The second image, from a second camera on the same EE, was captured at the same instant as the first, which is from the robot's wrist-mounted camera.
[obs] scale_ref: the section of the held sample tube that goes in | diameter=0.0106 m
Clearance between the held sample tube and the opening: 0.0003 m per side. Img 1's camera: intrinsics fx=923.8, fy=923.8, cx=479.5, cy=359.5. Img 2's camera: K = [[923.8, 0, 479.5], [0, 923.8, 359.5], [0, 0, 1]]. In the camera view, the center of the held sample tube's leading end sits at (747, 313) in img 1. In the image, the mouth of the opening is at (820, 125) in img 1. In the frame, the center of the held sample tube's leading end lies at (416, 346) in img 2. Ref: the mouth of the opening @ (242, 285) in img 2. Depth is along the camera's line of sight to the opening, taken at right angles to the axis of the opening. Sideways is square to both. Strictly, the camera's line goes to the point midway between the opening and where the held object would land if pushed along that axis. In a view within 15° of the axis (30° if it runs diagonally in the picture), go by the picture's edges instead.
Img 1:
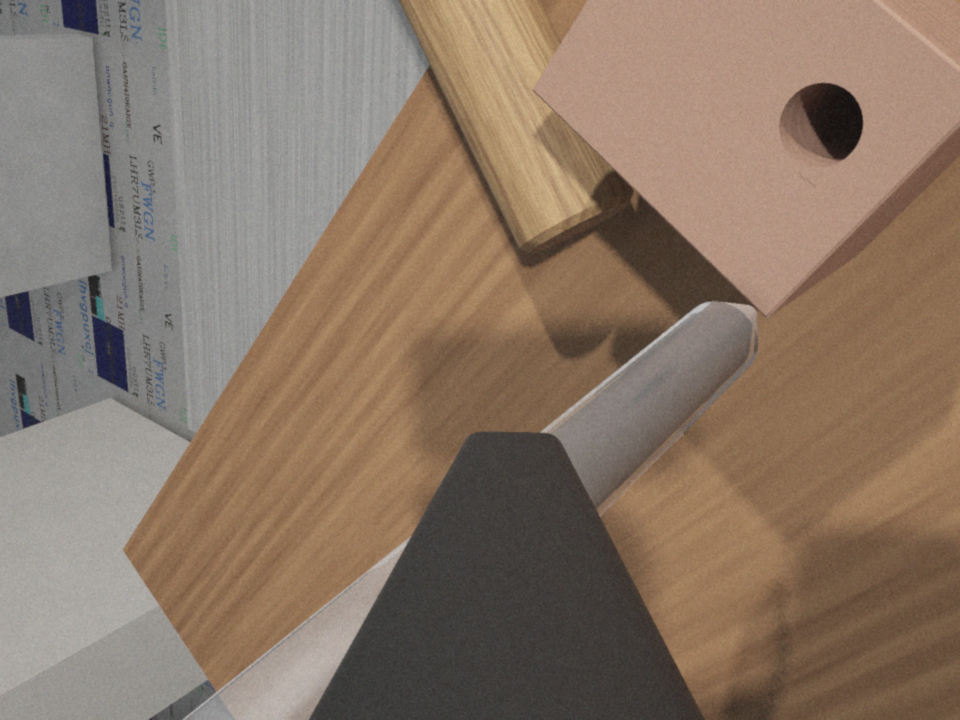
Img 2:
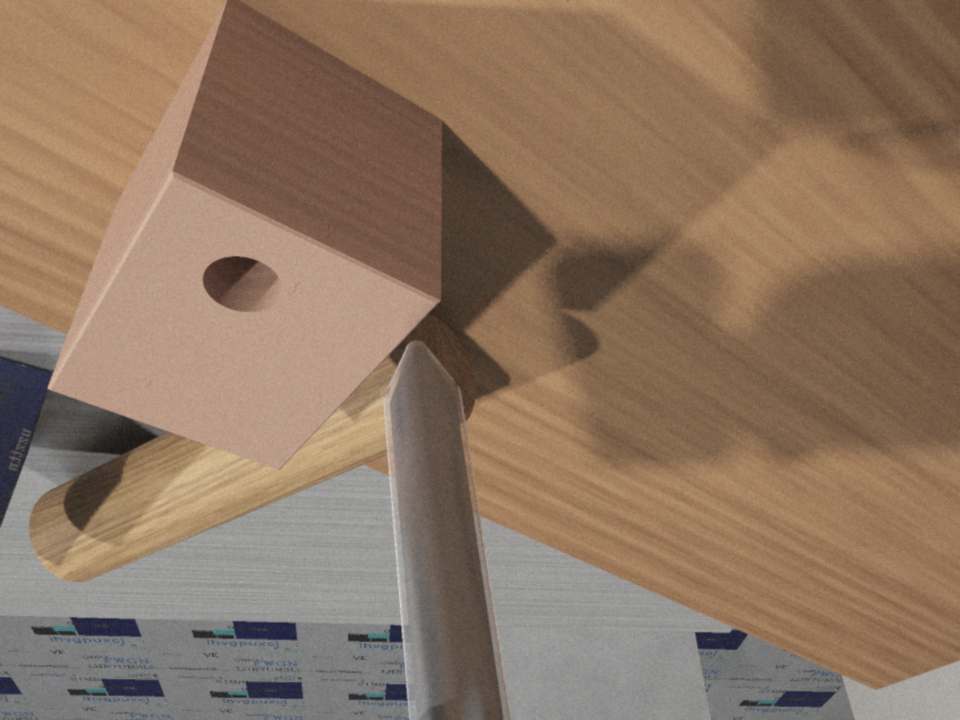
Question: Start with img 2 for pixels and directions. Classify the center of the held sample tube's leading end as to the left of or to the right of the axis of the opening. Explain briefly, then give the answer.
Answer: Leading end at (416, 346), opening at (242, 285)
Gap along the axis ≈ 9.3 mm
Pushed straight in, it lands at (417, 301)
Its miss has a component of 175.9 px right
Scale that way ≈ 6.89 px/mm
Offset = 175.9 / 6.89 = 25.5 mm
So: right
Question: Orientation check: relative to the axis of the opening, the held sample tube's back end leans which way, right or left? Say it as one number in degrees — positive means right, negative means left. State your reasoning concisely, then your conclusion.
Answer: Leading end at (416, 346)
50 mm back along its center line: (456, 690)
If it were straight, that would be at (406, 693)
The difference has a component of 49.3 px right
At about 9.27 px/mm, that's 49.3 / 9.27 = 5.3 mm
Its back end leans asin(5.3 / 50) = 6° that way, so its leading end points left
So: 6
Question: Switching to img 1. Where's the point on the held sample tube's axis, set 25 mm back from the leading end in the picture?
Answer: (667, 385)
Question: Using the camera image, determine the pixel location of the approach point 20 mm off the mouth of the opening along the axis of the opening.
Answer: (767, 141)
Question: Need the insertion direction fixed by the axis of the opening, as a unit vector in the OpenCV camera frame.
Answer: [0.60, -0.29, 0.75]
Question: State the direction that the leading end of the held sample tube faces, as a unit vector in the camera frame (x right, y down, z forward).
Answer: [0.59, -0.39, 0.71]
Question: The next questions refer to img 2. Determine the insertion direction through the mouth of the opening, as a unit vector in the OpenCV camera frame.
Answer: [-0.02, -0.75, 0.66]
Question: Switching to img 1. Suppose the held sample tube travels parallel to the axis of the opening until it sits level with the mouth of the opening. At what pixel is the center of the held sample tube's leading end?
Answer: (771, 298)
